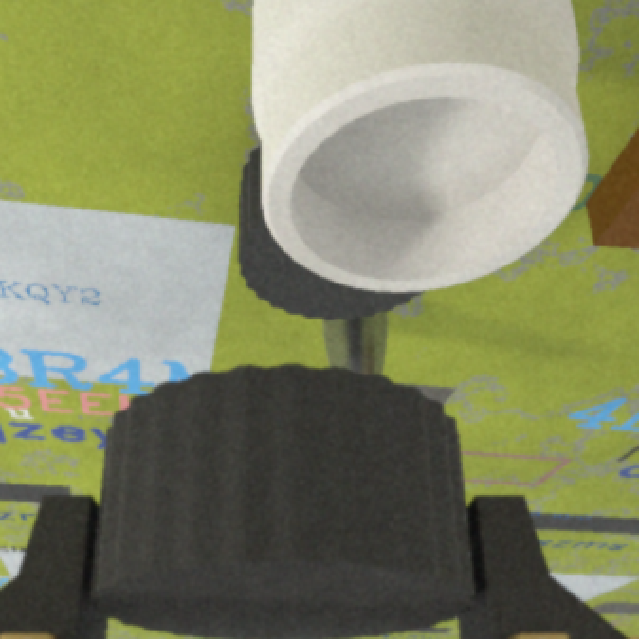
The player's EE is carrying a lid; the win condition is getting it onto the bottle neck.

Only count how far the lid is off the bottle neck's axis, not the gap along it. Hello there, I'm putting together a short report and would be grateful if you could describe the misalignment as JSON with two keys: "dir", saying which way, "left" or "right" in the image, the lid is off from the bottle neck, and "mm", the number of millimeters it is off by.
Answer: {"dir": "left", "mm": 21.2}

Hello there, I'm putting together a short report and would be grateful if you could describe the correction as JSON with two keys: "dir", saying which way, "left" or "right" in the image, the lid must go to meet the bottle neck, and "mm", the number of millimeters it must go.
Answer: {"dir": "right", "mm": 21.2}

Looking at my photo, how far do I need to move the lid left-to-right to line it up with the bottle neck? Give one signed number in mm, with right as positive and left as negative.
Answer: +21.2 mm

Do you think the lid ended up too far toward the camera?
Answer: No
